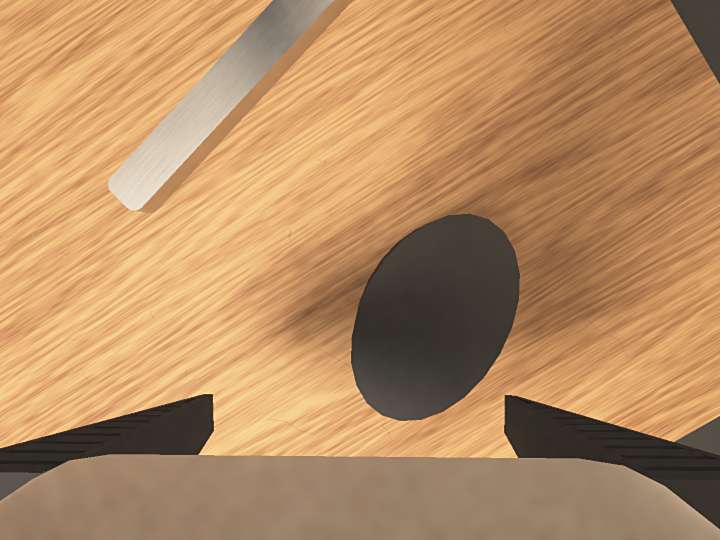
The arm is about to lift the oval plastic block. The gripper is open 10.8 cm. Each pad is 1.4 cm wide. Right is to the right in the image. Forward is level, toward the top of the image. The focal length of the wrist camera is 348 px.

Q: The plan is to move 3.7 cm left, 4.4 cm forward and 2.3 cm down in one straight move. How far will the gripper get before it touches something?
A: About 4.5 cm
